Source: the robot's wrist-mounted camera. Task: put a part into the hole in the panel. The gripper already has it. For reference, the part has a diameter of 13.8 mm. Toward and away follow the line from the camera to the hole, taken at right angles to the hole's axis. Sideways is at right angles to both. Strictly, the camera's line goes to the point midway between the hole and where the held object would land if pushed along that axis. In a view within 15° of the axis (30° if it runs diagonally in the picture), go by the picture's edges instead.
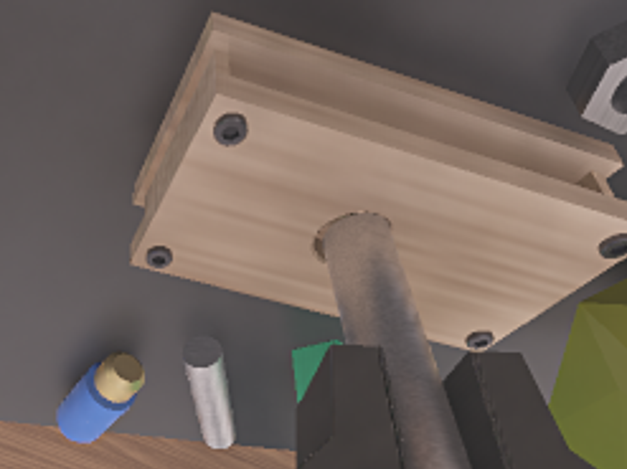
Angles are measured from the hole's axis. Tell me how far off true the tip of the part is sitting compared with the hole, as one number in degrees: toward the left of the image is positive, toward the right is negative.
3°
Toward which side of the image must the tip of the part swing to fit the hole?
Right
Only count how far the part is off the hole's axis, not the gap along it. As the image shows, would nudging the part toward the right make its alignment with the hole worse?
Yes
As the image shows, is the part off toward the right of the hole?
Yes
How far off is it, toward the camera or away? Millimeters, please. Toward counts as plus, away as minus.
+1.5 mm
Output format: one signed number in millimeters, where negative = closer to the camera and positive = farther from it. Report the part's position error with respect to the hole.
-1.5
